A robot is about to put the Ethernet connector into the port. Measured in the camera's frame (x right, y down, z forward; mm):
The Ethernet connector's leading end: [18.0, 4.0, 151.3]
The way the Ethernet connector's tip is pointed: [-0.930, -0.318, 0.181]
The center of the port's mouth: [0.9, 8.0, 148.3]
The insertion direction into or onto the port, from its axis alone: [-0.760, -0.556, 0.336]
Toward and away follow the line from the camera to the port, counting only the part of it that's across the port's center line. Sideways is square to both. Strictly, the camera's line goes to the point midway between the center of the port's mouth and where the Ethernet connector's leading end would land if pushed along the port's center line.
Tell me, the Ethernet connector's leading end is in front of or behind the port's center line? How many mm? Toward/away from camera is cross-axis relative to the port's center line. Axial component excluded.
6.8 mm behind
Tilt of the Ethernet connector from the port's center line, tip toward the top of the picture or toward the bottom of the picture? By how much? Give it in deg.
17 degrees down
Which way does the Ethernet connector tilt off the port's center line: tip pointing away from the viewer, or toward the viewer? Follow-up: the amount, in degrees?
9 degrees toward
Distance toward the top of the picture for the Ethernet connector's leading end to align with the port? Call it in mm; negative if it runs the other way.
-13.3
